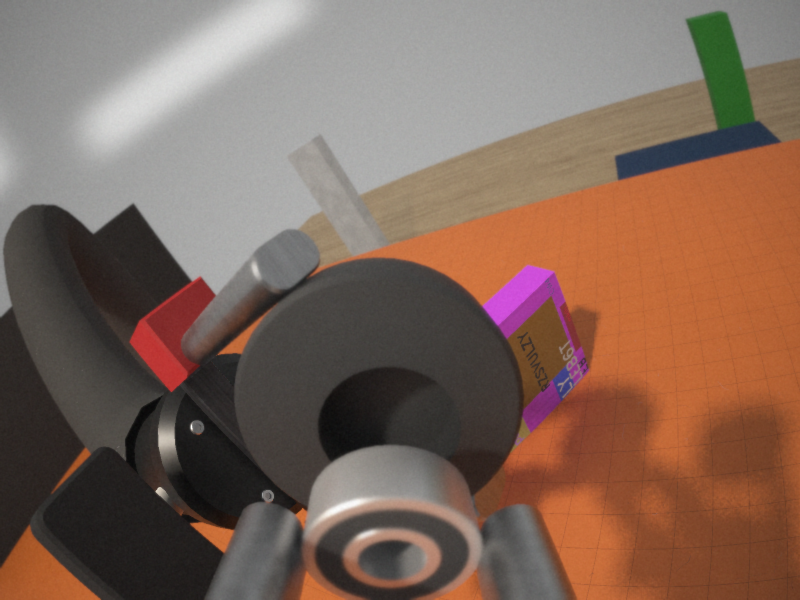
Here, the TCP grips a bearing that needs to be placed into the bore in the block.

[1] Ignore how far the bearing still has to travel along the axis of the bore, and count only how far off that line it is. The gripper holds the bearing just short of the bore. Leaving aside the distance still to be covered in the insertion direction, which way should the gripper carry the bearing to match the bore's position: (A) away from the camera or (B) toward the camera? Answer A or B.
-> B

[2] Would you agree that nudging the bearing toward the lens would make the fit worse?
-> No

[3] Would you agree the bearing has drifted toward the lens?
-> No

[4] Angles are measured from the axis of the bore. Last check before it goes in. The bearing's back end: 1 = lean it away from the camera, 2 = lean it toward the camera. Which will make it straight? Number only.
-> 2

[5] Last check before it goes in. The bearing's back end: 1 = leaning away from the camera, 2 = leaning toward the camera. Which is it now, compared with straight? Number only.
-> 1

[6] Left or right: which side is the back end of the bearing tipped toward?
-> Right

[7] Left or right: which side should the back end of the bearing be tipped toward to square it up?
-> Left

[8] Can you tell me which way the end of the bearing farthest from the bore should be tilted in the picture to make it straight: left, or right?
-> Left
